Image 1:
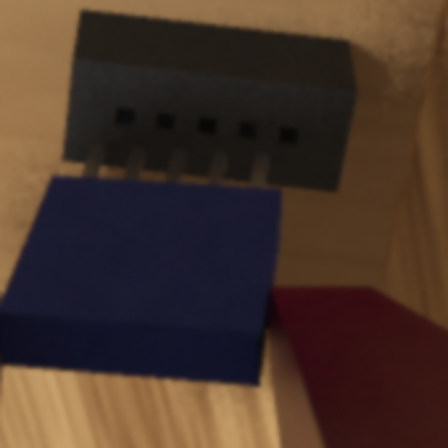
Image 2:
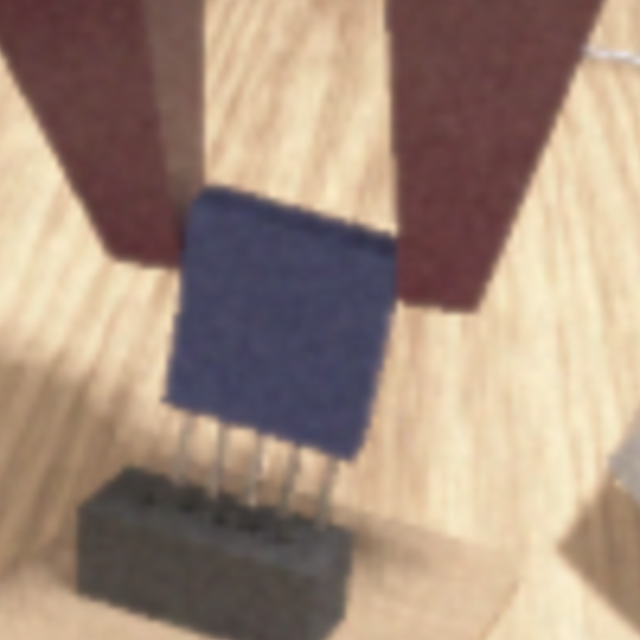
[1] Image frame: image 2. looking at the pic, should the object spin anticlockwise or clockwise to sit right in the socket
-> clockwise
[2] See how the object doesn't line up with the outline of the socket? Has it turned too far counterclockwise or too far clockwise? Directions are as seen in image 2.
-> counterclockwise
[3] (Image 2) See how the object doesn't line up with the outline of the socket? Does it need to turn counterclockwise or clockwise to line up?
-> clockwise
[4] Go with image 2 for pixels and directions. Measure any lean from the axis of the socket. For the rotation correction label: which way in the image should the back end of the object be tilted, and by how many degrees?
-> Left, 5.0°
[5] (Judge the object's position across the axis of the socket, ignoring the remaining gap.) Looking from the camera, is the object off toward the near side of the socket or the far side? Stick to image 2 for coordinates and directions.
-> Far side
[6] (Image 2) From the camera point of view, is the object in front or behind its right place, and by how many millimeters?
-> Behind, 1.5 mm
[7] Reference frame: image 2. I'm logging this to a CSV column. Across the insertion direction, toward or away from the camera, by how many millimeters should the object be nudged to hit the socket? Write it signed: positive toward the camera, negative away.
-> 1.5
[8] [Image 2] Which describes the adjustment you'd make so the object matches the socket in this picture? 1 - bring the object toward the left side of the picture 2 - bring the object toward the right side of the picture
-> 1
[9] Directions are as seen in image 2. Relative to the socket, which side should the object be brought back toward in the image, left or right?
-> Left
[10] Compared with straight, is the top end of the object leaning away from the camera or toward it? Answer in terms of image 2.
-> Toward
